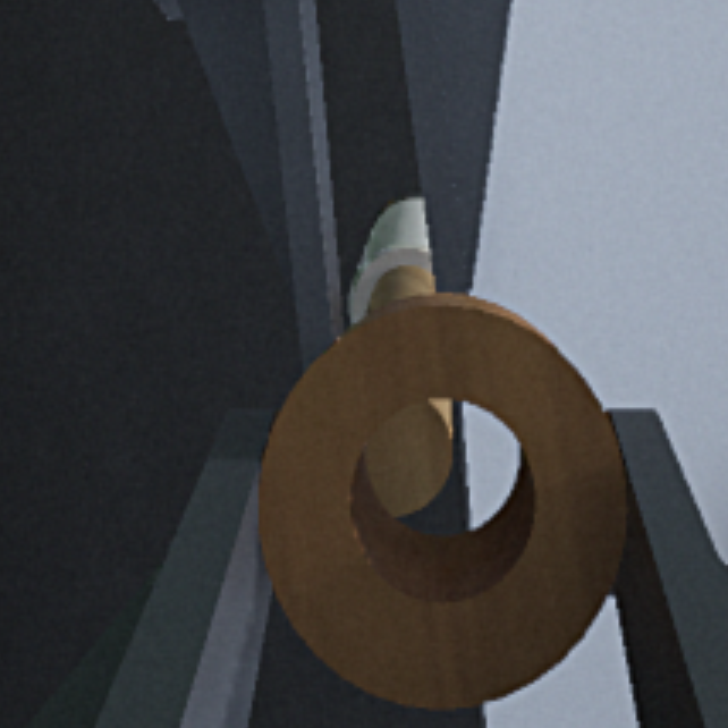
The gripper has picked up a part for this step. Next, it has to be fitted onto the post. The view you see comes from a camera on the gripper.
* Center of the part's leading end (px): [442, 451]
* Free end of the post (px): [390, 451]
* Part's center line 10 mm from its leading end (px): [442, 480]
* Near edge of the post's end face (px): [394, 387]
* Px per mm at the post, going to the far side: 13.5
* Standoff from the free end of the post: 11.5 mm
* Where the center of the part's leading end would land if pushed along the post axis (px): [441, 404]
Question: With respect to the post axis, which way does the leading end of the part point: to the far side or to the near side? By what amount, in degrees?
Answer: 7.6° to the far side
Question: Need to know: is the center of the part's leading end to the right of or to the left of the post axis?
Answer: Right
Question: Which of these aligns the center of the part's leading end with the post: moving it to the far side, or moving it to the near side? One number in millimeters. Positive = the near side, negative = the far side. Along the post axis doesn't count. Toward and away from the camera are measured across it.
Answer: -3.7
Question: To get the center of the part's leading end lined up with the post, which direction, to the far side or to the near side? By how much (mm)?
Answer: 3.7 mm to the far side
